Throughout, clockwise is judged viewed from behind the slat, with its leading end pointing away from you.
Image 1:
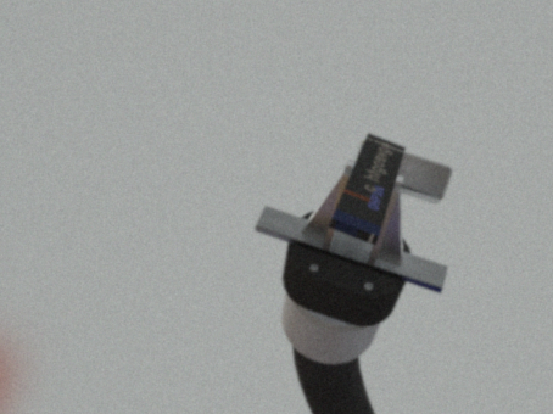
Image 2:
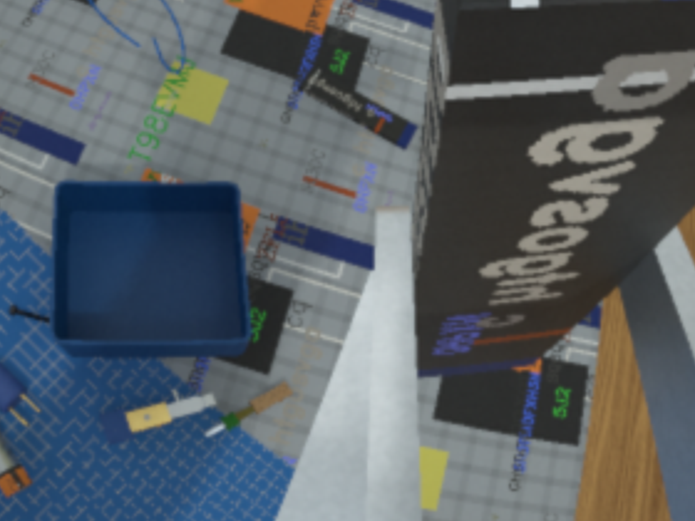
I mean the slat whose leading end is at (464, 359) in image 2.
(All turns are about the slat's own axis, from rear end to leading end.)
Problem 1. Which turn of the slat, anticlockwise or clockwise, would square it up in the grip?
Clockwise

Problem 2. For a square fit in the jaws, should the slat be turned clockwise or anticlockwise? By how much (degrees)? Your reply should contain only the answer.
Clockwise, 4.0°

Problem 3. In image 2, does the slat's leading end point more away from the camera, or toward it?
Away
